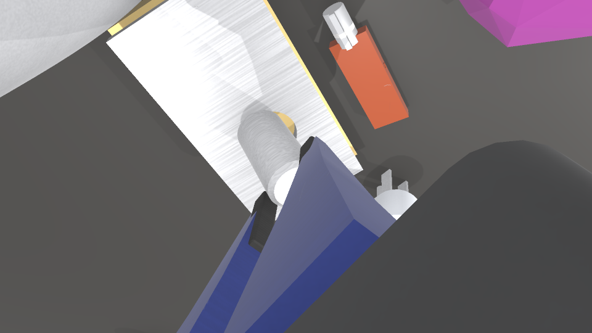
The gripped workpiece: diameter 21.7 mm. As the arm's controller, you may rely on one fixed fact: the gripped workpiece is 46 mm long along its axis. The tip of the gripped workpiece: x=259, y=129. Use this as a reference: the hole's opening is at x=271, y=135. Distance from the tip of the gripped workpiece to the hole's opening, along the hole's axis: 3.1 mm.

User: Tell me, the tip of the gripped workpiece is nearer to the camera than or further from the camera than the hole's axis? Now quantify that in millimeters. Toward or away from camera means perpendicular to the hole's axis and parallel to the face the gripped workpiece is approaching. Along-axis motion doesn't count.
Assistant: Nearer, 6.1 mm
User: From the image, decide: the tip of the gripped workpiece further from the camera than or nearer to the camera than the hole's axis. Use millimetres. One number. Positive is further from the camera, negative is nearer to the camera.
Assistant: -6.1
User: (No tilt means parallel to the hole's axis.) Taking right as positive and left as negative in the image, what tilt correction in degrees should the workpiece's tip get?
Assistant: 10°
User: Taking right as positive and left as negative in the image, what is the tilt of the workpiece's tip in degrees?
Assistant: -10°
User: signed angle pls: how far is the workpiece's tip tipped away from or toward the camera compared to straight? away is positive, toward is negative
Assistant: -5°
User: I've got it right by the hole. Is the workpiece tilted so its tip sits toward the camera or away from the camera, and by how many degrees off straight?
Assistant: Tip toward the camera, 5°
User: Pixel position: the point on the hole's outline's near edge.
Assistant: x=265, y=112
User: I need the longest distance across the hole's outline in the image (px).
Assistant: 52 px
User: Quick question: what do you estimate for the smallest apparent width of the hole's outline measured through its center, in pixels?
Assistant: 46 px
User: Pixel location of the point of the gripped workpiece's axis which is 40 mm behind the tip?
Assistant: x=290, y=178
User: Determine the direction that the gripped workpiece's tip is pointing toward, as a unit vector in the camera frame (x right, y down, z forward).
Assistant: [-0.37, -0.53, 0.76]
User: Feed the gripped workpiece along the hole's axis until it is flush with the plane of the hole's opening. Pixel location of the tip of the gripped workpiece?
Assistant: x=258, y=126
